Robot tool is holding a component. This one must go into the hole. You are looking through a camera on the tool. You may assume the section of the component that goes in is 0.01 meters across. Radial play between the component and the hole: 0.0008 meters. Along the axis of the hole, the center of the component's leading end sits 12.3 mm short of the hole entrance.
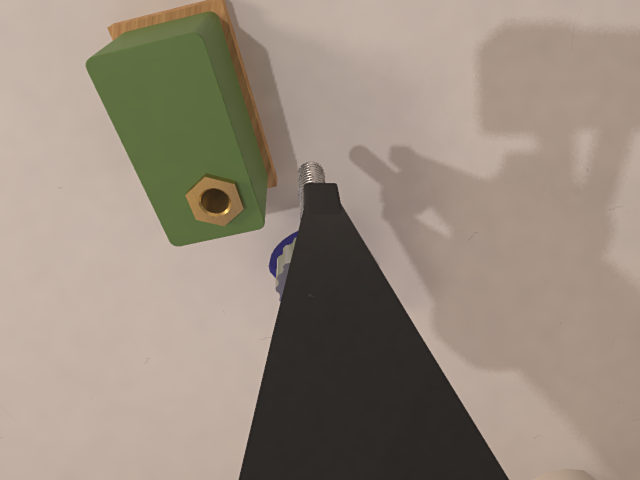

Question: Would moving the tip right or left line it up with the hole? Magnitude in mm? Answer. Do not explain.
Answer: 35.8 mm left

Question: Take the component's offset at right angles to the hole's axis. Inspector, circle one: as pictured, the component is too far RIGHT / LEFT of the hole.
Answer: Right

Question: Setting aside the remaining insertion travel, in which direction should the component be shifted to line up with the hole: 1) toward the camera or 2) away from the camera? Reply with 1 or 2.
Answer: 2

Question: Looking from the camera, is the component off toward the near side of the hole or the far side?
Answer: Near side
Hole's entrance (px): (214, 202)
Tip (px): (310, 172)
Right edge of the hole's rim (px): (229, 203)
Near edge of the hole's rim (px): (215, 190)
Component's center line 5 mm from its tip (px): (311, 179)
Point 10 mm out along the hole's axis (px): (211, 215)
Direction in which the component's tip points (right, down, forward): [-0.06, -0.56, 0.82]
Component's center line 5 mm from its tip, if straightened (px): (311, 179)
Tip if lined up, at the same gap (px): (211, 218)
